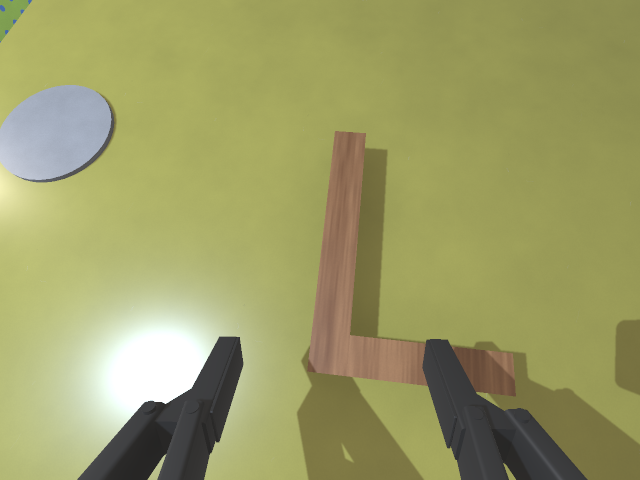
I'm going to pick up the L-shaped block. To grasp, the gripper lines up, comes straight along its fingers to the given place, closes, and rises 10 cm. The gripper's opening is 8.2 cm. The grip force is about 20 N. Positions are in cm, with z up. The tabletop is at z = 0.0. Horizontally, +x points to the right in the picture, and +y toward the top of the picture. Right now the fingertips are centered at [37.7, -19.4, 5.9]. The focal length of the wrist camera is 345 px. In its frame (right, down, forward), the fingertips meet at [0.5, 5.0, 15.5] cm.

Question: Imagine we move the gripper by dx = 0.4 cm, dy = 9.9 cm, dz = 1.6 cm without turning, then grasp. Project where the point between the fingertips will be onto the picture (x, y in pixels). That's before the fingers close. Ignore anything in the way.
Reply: [337, 144]

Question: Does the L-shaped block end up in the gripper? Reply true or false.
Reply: false

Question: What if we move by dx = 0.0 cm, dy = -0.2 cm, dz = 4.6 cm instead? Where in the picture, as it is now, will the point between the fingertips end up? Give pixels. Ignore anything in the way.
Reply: [332, 354]

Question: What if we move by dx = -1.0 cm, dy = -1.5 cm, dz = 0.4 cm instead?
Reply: [308, 388]

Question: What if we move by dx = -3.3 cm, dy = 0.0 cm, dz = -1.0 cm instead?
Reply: [264, 352]

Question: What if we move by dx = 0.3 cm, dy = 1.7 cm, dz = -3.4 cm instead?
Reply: [336, 321]

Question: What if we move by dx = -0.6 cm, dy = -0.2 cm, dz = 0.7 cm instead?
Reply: [317, 356]

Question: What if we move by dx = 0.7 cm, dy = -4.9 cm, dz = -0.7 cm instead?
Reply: [349, 475]

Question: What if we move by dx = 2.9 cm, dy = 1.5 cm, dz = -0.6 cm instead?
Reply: [392, 319]

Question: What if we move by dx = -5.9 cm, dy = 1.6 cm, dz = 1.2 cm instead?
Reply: [198, 312]
